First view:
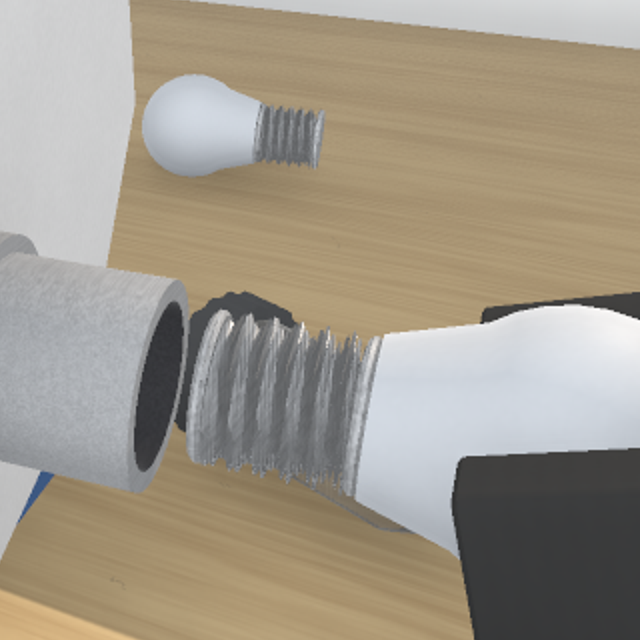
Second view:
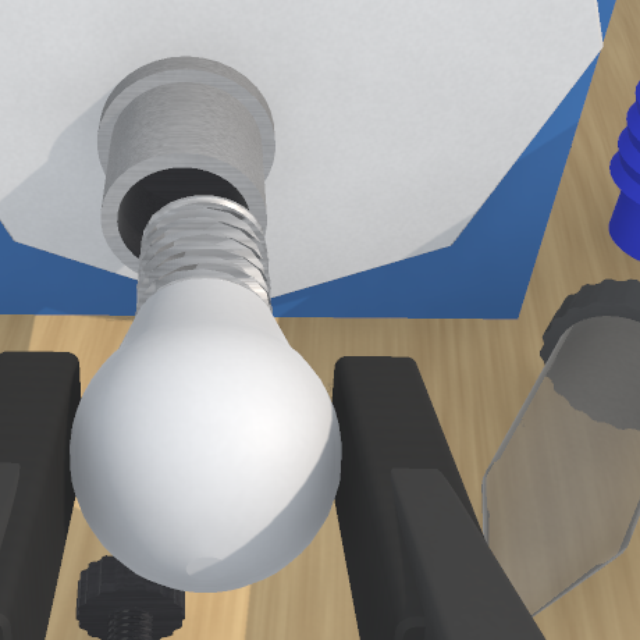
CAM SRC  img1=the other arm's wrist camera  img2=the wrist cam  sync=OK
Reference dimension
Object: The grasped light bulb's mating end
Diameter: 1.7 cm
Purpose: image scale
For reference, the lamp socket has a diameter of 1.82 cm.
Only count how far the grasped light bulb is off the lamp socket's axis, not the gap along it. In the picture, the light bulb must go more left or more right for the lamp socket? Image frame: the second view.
More left
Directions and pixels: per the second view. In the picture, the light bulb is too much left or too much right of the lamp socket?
Too much right
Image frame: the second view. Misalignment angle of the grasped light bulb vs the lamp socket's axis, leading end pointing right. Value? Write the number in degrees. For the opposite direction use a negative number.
-0.7
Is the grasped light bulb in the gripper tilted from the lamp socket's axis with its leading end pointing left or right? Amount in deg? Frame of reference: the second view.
0.7° left
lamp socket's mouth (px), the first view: (160, 386)
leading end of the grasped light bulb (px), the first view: (204, 385)
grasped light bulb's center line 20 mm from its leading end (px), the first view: (401, 423)
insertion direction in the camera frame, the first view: [-0.92, -0.17, 0.35]
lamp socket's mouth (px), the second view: (184, 222)
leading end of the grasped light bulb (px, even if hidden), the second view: (203, 242)
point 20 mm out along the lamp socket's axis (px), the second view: (180, 324)
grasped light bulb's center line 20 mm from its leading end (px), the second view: (204, 349)
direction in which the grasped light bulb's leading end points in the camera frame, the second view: [-0.01, -0.67, 0.74]
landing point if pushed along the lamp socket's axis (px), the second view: (203, 224)
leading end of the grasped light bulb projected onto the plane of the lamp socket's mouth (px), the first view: (166, 377)
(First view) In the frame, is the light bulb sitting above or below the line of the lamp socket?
Above
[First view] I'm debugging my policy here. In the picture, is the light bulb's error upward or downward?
Upward
